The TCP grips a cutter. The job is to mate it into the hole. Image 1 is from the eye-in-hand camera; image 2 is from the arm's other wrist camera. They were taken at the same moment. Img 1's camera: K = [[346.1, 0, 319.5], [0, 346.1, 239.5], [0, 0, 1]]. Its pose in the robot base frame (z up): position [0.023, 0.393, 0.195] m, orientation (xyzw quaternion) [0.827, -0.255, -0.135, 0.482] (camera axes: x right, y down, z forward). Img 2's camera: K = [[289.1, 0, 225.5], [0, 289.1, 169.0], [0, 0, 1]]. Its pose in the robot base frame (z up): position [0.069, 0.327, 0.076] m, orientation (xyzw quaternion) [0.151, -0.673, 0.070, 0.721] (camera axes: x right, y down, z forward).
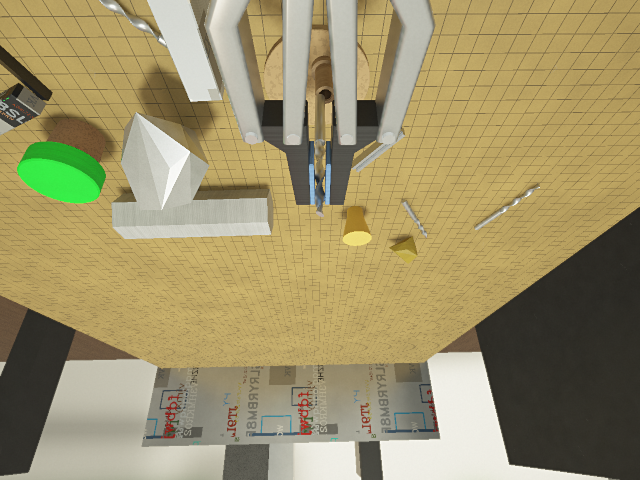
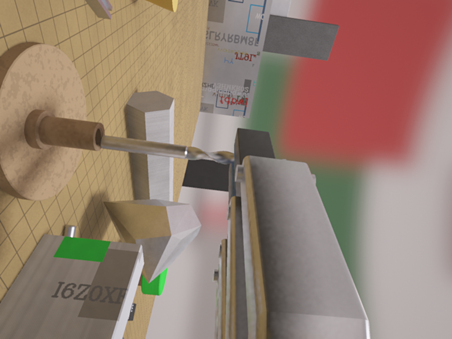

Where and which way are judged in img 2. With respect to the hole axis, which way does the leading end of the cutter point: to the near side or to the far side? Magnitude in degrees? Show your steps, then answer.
If it were straight, the cutter would be seen about 69° from end-on
It's seen about 71° from end-on
Its tail end leans 71 - 69 = 2° to the far side, so its leading end points to the near side
Final answer: Near side, 2 degrees

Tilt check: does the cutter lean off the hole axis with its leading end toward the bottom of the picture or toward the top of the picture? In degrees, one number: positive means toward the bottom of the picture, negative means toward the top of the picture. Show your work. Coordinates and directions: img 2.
Leading end at (102, 141)
50 mm back along its center line: (223, 157)
If it were straight, that would be at (223, 157)
The difference has a component of 0.2 px toward the bottom of the picture
At about 2.39 px/mm, that's 0.2 / 2.39 = 0.1 mm
Its tail end leans asin(0.1 / 50) = 0° that way
Final answer: 0

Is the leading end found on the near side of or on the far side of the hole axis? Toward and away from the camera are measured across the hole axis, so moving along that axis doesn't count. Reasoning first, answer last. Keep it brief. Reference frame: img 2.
Img 2: leading end at (102, 141), hole at (99, 136)
Img 1: leading end at (319, 97), hole at (325, 95)
Let g be the gap along the axis, d the offset away from img 2's camera, and s the offset downward in img 2
s ≈ 1.8 mm
In img 2 it looks 1.2 mm out along the axis: 0.93 g + 0.36 d = 1.2
In img 1 it looks -3.1 mm across the axis (right is positive): -0.62 d - 0.78 s = -3.1
Solving: g = 0.2 mm, d = 2.7 mm
Final answer: Far side
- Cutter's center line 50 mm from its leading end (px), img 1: (319, 167)
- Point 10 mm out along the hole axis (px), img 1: (326, 107)
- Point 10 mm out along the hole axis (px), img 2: (124, 140)
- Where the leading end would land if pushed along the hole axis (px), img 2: (101, 141)
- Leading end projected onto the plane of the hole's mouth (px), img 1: (319, 97)

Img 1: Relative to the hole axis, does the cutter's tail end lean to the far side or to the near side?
Far side
